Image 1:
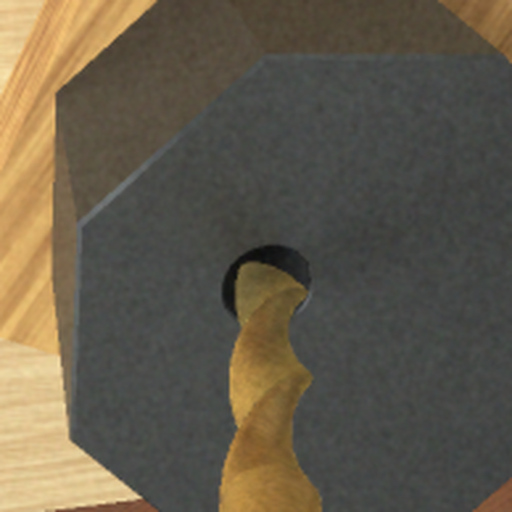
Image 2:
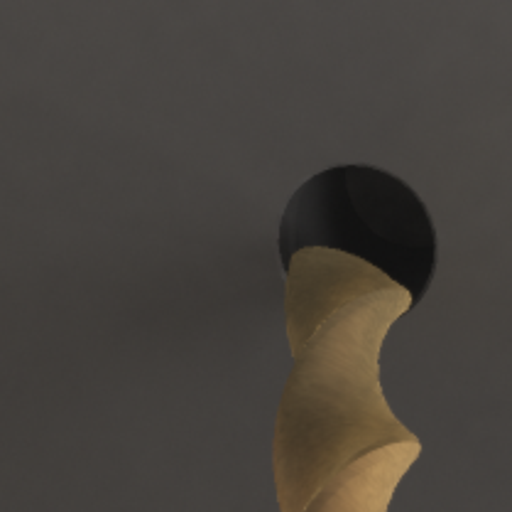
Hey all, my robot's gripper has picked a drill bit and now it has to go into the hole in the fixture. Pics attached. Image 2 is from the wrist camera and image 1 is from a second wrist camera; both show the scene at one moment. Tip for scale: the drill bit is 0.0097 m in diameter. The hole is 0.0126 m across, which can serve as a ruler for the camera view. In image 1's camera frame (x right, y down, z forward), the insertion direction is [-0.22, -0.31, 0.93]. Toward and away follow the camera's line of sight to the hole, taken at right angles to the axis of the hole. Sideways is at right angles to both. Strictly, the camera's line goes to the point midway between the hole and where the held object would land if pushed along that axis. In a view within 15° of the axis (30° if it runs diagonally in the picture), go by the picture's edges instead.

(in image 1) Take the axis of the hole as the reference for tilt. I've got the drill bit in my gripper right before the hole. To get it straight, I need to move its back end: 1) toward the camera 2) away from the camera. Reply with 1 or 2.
2
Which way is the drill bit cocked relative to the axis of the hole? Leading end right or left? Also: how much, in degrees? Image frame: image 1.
Right, 9°
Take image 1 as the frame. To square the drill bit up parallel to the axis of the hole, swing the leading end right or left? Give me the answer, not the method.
Left
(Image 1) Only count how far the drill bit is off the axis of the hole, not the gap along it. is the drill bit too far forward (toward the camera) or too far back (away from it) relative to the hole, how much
too far forward, 2.1 mm
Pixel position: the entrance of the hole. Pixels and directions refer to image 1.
[267, 287]
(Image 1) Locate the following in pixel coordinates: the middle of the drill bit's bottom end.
[271, 282]
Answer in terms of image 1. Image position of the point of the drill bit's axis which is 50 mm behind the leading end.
[270, 486]
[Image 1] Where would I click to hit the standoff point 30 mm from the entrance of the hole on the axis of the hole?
[323, 415]
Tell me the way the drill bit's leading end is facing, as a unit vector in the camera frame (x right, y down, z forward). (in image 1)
[0.01, -0.20, 0.98]
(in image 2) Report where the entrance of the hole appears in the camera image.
[354, 245]
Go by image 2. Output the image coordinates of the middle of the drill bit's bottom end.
[348, 281]
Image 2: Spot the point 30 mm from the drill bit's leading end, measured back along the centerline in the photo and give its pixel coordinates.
[346, 464]
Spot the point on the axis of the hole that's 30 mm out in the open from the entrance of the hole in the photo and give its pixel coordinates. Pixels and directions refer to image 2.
[253, 360]
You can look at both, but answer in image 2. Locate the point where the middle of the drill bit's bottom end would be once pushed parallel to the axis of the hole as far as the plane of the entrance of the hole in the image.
[355, 273]
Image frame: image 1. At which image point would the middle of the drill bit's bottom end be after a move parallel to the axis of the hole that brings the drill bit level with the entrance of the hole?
[267, 273]
